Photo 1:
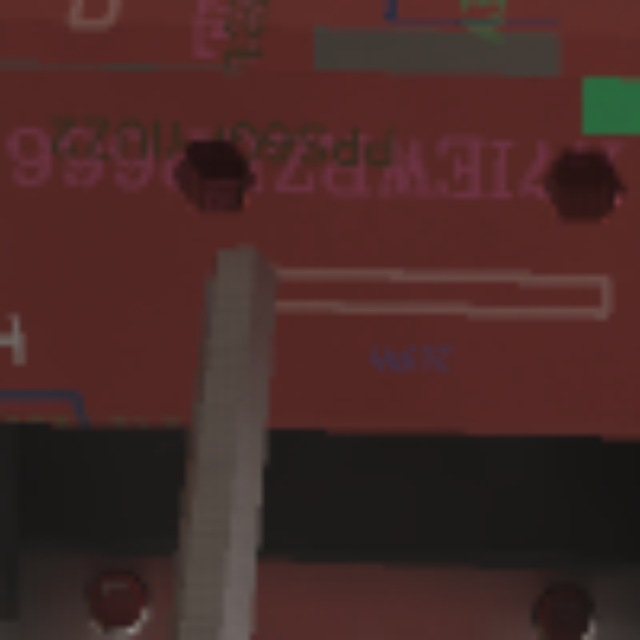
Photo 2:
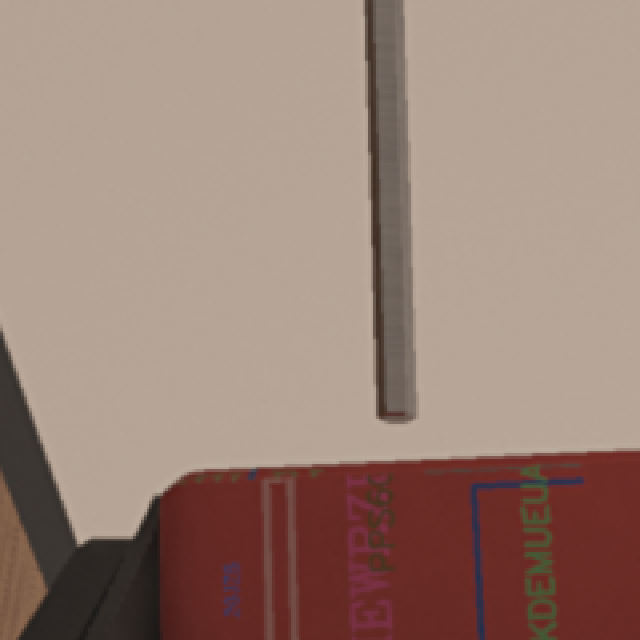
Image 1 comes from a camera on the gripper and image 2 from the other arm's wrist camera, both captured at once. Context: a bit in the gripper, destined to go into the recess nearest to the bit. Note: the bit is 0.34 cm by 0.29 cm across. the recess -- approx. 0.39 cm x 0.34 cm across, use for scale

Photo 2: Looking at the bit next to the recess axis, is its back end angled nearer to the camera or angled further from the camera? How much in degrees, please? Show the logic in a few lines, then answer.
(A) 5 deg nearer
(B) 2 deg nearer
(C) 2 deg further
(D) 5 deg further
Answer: Tip at [397, 419]
30 mm back along its center line: [386, 76]
If it were straight, that would be at [383, 95]
The difference has a component of 20.0 px nearer to the camera
At about 7.18 px/mm, that's 20.0 / 7.18 = 2.8 mm
Its back end leans asin(2.8 / 30) = 5° that way, so its tip points further from the camera
So: A
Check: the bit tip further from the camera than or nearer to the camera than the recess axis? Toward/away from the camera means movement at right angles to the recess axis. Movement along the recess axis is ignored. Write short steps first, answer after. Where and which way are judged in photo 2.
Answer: Photo 2: tip at [397, 419], recess at [380, 509]
Photo 1: tip at [242, 274], recess at [213, 177]
Let g be the gap along the axis, d the offset away from photo 2's camera, and s the offset to the right in photo 2
s ≈ 1.6 mm
In photo 2 it looks 7.4 mm out along the axis: 0.96 g - 0.29 d = 7.4
In photo 1 it looks 3.8 mm out along the axis: 0.38 g - 0.86 d - 0.33 s = 3.8
Solving: g = 7.1 mm, d = -1.9 mm
So: nearer
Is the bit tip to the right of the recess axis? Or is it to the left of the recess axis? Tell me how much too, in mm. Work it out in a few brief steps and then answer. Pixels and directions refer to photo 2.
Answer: Tip at [397, 419], recess at [380, 509]
Gap along the axis ≈ 7.2 mm
Pushed straight in, it lands at [400, 502]
Its miss has a component of 20.0 px to the right
Scale that way ≈ 12.28 px/mm
Offset = 20.0 / 12.28 = 1.6 mm
So: right, 1.6 mm
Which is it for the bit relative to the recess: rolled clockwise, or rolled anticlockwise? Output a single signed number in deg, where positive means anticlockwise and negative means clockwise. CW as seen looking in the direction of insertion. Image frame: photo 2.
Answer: 6
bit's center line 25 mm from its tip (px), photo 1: [214, 583]
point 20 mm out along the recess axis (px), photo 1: [176, 361]
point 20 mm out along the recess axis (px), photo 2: [372, 286]
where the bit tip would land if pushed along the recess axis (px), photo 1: [252, 212]
